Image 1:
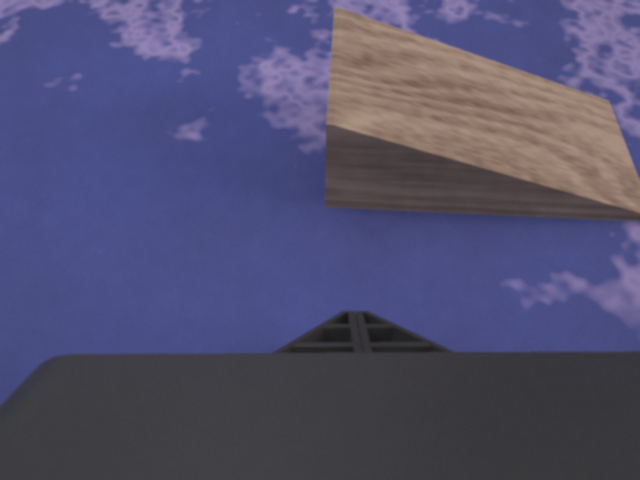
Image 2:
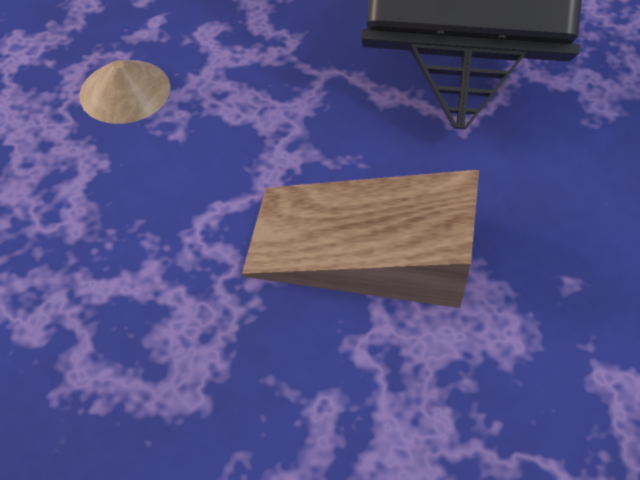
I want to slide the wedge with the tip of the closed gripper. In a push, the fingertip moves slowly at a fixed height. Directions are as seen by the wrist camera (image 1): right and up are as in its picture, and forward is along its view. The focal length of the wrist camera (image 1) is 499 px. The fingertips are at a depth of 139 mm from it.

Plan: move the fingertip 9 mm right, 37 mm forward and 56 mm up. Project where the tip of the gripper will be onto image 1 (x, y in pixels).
(373, 148)

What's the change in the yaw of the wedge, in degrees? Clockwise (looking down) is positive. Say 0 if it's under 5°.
11
